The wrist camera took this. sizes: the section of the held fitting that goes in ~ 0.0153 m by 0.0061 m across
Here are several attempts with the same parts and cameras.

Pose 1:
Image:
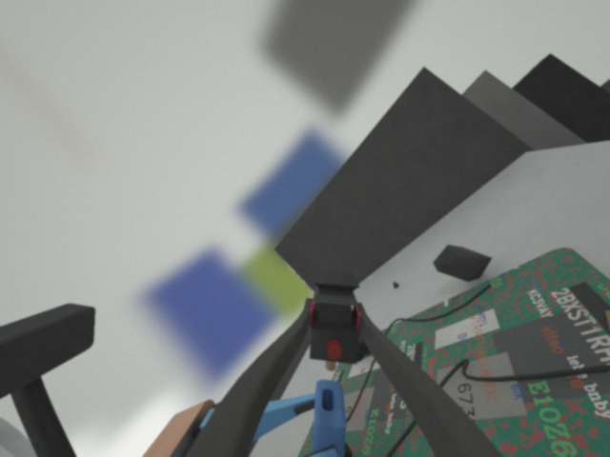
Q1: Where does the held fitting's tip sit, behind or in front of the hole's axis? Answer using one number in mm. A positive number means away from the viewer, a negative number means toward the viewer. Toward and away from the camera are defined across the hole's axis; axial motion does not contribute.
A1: 0.0

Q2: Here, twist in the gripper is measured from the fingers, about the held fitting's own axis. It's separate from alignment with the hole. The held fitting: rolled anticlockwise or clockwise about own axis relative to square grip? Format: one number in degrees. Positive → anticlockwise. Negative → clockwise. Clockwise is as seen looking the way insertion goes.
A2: 0

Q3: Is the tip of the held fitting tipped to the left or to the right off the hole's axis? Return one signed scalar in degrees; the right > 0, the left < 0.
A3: 0

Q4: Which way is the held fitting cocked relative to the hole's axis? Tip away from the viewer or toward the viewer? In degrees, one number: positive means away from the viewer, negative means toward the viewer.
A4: 0
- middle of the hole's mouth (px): (328, 398)
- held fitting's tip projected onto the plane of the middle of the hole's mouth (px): (328, 398)

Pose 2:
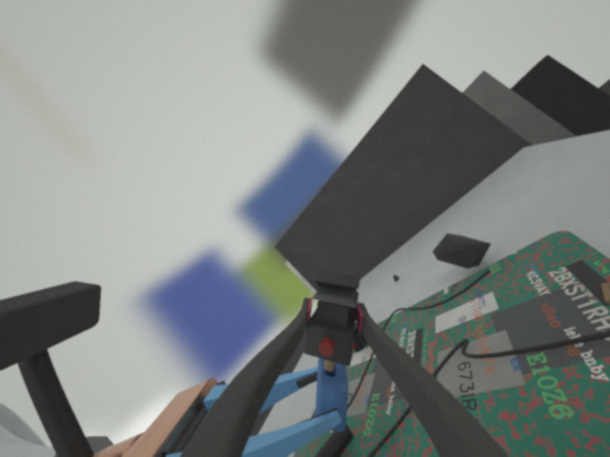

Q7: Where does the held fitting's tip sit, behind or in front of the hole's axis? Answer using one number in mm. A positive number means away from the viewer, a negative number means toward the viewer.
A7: -3.8

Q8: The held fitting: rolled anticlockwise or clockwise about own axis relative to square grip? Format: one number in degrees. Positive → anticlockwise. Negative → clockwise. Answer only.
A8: -11

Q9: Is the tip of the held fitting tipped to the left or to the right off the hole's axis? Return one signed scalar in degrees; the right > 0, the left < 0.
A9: -2

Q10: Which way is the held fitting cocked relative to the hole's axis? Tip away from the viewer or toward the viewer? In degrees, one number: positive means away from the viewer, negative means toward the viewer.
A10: 0
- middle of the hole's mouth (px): (330, 366)
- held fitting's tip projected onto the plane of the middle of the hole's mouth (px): (329, 371)

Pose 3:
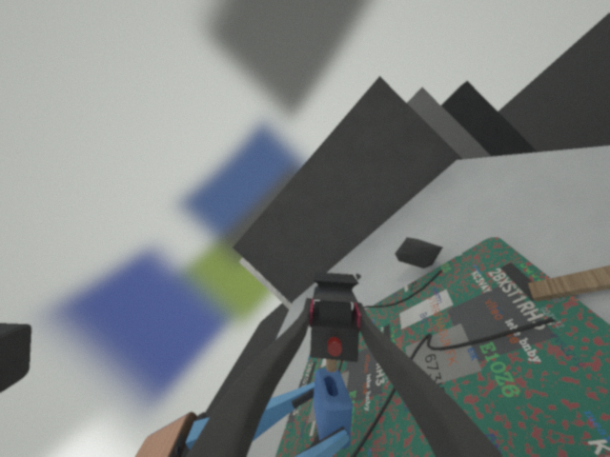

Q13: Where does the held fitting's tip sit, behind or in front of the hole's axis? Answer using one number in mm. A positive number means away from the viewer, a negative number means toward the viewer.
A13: -7.3

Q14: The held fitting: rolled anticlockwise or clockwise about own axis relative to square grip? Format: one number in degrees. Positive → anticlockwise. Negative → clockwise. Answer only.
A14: 0

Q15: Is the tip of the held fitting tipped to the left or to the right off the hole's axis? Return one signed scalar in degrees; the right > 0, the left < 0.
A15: 1

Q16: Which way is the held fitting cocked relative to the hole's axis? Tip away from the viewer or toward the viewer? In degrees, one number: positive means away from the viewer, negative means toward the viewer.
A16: -4
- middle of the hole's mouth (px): (331, 385)
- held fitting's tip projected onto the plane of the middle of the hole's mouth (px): (329, 394)

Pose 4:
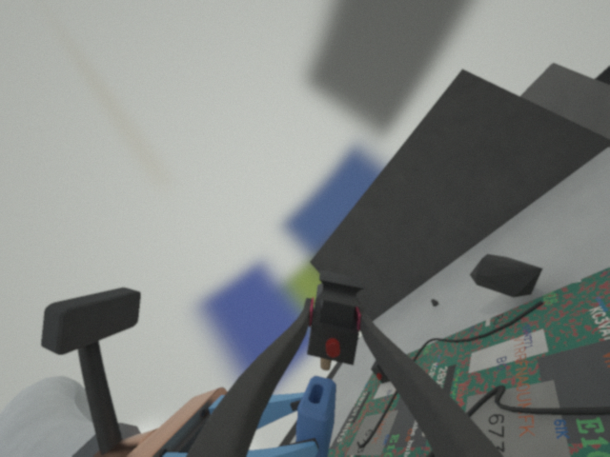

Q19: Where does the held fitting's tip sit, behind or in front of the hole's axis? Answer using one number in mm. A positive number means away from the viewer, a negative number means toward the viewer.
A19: -0.5

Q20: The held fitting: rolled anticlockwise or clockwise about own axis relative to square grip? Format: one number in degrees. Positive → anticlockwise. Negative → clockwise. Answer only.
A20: 0

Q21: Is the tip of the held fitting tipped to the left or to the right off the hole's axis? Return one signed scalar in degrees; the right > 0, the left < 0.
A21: -6

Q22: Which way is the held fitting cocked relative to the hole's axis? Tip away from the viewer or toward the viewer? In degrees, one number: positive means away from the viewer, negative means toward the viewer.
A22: 2
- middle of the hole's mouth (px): (316, 392)
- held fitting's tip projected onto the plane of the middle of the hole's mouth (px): (323, 394)

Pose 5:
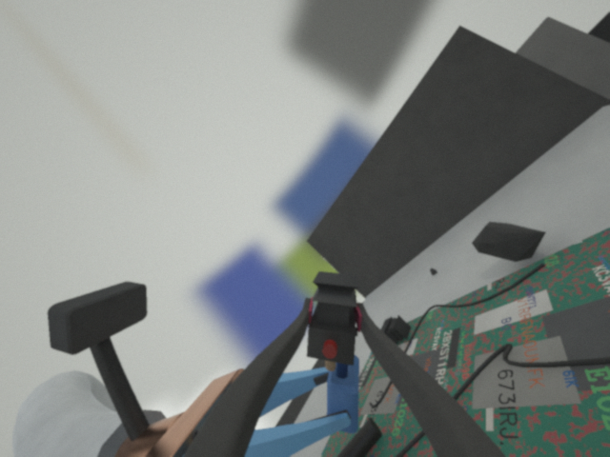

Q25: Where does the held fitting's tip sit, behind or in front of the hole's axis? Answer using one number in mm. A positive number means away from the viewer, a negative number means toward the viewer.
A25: -3.3

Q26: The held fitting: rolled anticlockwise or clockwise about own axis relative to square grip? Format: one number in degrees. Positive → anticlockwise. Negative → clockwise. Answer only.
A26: -6

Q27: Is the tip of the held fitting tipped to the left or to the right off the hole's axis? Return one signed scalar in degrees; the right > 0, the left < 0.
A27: -3

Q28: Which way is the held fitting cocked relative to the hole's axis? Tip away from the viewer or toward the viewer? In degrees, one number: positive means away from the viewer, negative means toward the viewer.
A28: -2
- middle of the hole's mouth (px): (342, 368)
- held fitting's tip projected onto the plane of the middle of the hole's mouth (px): (331, 370)

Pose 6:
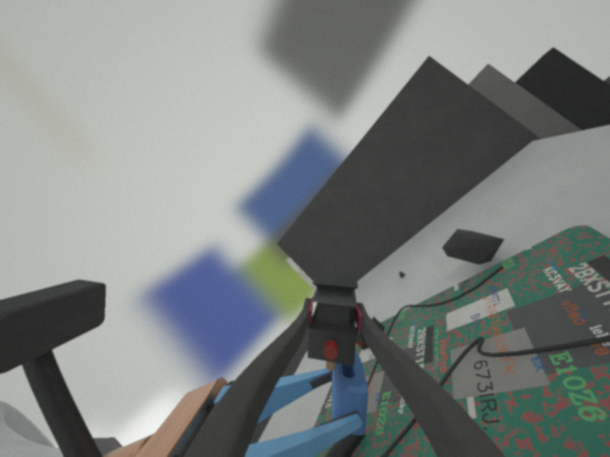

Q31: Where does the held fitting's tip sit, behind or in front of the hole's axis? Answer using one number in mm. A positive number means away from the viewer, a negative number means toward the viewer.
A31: 0.4

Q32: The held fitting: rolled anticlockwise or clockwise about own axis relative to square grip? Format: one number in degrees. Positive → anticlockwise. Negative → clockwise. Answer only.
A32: -5

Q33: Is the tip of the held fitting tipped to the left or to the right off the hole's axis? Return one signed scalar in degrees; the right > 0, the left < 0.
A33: 0

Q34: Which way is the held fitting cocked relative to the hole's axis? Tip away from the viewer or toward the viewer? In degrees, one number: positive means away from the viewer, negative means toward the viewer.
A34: 1
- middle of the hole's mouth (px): (347, 367)
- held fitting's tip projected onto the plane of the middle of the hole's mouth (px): (331, 363)

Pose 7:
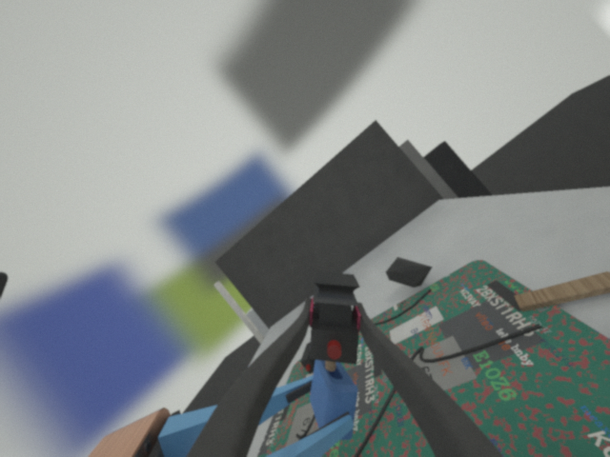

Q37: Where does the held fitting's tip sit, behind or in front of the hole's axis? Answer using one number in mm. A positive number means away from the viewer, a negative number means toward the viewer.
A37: 0.6

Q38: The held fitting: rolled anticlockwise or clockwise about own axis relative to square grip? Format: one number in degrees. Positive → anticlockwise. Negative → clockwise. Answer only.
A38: 0

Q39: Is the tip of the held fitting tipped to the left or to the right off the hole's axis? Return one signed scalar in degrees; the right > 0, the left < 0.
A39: 4

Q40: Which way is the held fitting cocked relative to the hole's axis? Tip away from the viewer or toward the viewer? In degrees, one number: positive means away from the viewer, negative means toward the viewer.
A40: 10
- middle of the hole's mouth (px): (334, 370)
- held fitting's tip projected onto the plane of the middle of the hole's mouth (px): (329, 368)

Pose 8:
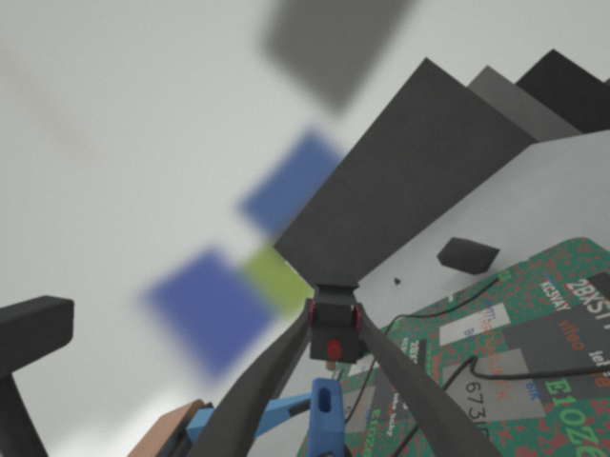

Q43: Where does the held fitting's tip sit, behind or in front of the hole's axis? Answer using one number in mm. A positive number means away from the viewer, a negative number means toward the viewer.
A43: 13.4

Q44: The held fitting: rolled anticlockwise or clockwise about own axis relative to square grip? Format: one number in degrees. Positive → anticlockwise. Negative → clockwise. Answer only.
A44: 0

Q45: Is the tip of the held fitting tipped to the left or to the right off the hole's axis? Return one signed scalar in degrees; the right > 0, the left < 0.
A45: 0

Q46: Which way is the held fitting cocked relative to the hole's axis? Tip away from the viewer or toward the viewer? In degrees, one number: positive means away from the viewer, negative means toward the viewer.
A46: 0
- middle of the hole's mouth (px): (325, 398)
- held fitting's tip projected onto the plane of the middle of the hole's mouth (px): (329, 380)
